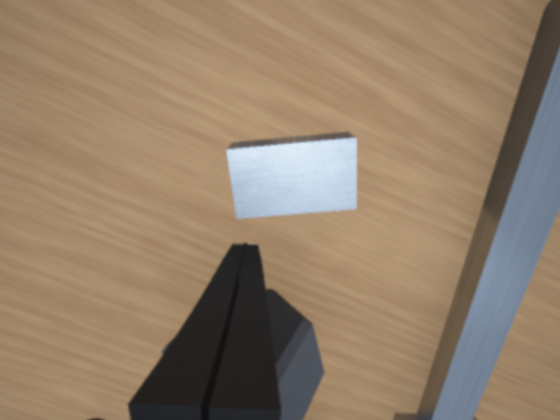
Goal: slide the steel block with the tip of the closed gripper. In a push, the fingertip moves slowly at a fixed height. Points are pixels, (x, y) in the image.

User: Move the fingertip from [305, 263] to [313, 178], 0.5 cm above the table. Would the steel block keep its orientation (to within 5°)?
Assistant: No.
